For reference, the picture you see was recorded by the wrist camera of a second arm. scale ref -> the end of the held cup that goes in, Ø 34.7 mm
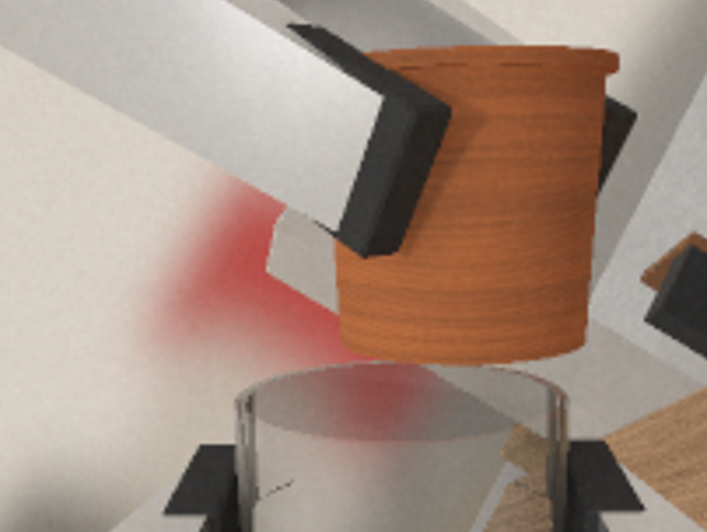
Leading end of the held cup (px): (461, 338)
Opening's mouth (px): (400, 395)
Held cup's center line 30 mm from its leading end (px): (462, 120)
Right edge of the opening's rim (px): (555, 395)
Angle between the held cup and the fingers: 63°
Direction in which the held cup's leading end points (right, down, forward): [0.02, 0.97, 0.24]
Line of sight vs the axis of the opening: 76°
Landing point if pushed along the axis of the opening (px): (461, 367)
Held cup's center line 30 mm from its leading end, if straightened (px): (462, 120)
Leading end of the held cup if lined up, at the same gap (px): (399, 363)
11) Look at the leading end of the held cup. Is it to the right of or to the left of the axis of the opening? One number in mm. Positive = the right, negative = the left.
8.3
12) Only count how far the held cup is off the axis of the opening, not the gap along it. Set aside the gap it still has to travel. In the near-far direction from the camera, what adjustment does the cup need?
Move it nearer the camera.
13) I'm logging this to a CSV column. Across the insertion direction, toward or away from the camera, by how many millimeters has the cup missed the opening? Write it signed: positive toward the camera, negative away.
-16.3
